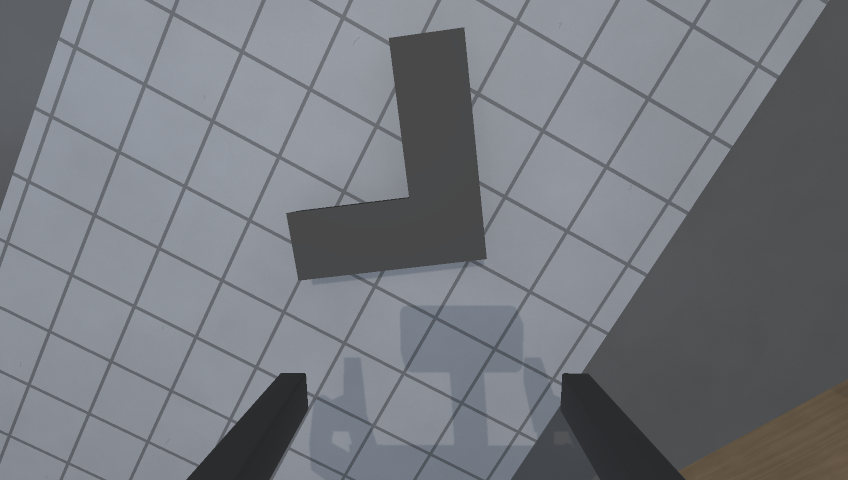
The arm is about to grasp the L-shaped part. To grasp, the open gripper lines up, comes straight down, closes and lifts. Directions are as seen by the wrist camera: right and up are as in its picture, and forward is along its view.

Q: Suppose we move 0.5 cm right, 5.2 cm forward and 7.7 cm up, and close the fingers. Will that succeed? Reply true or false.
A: true

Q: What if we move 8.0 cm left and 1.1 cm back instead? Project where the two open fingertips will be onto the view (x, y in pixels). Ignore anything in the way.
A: (4, 408) and (281, 409)

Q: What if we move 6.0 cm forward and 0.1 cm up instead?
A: (348, 335) and (511, 335)

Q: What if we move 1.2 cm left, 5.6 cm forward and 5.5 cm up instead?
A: (320, 220) and (486, 219)

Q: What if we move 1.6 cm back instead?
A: (286, 418) and (585, 419)

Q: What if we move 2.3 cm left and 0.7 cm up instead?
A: (231, 368) and (483, 369)

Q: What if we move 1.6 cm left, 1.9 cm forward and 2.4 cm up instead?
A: (278, 303) and (494, 302)

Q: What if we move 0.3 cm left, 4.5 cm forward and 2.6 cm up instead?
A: (334, 288) and (513, 287)
